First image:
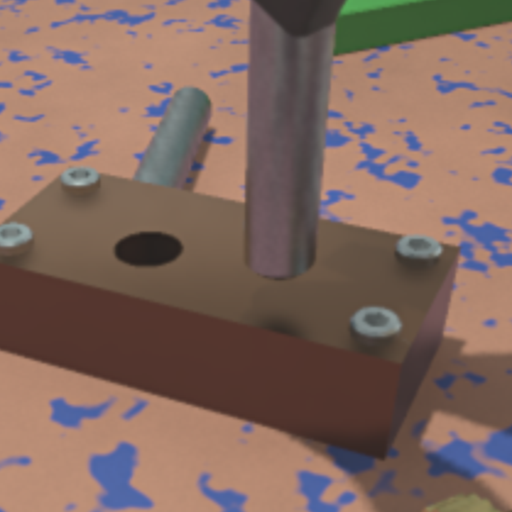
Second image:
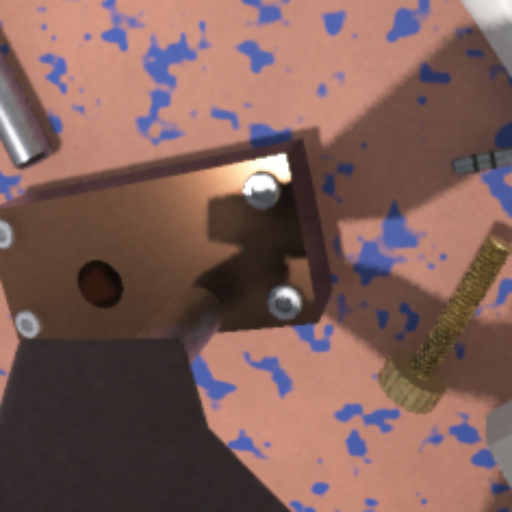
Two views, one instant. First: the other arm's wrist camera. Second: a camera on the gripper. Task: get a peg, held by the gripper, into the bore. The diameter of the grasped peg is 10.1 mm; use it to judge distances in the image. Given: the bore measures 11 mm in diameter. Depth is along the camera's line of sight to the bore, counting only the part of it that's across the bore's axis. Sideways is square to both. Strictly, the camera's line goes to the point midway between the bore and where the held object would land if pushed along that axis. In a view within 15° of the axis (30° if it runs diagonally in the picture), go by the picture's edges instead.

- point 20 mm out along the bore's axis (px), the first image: (141, 124)
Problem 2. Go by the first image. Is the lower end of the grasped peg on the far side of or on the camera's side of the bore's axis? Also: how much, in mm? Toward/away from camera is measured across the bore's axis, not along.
15 mm to the camera's side
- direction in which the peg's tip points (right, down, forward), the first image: [0.02, 0.71, 0.70]
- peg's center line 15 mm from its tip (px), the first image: (284, 164)
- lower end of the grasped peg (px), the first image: (279, 265)
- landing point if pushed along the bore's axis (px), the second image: (209, 298)
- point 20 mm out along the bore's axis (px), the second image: (50, 321)
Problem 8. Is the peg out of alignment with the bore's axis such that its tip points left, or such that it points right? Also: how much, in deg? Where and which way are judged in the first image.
0°
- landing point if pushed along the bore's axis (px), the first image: (277, 299)
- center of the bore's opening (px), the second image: (99, 284)
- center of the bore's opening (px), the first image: (148, 248)
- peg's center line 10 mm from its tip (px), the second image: (181, 331)
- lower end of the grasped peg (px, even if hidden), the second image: (200, 309)
